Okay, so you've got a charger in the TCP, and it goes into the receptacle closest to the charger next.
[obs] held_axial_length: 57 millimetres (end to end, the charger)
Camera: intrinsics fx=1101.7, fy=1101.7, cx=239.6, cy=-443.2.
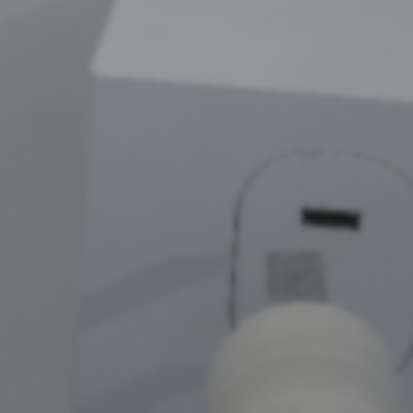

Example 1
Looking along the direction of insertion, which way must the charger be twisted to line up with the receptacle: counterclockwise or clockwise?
clockwise
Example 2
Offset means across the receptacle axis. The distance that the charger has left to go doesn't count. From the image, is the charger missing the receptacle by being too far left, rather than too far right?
Yes
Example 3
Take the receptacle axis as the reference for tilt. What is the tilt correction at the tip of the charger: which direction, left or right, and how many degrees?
Right, 3°
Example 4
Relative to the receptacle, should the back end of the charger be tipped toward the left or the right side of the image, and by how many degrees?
Toward the left side, 3 degrees
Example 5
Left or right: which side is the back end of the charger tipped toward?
Right
